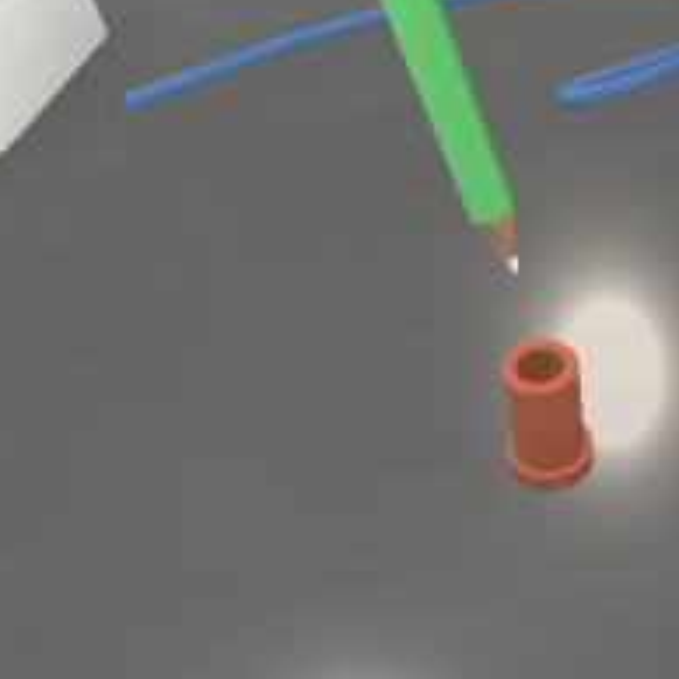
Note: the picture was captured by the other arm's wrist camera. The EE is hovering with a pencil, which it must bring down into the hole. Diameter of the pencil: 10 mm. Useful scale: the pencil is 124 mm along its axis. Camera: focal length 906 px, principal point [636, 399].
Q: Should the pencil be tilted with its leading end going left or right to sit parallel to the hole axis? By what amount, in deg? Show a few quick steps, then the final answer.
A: Leading end at [516, 271]
50 mm back along its center line: [428, 46]
If it were straight, that would be at [486, 48]
The difference has a component of 57.6 px left
At about 5.67 px/mm, that's 57.6 / 5.67 = 10.2 mm
Its top leans asin(10.2 / 50) = 12° that way, so its leading end points right
Final answer: left, 12°

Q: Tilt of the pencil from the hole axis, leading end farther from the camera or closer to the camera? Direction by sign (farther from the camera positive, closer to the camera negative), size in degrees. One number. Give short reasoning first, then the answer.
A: If it were straight, the pencil would be seen about 52° from end-on
It's seen about 59° from end-on
Its top leans 59 - 52 = 7° farther from the camera, so its leading end points closer to the camera
Final answer: -7

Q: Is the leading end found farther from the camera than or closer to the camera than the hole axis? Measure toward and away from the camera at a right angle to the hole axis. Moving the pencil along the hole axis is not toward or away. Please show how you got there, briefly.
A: Leading end at [516, 271], hole at [539, 364]
Gap along the axis ≈ 22.0 mm
Pushed straight in, it lands at [526, 344]
Its miss has a component of 21.4 px farther from the camera
Scale that way ≈ 2.99 px/mm
Offset = 21.4 / 2.99 = 7.2 mm
Final answer: farther

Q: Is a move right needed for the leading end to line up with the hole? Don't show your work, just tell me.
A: yes

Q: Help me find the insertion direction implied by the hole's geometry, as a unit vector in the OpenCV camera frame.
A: [0.01, 0.68, 0.73]

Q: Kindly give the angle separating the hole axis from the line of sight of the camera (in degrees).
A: 46°

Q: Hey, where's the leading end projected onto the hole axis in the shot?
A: [530, 291]

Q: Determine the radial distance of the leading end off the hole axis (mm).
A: 7.6 mm
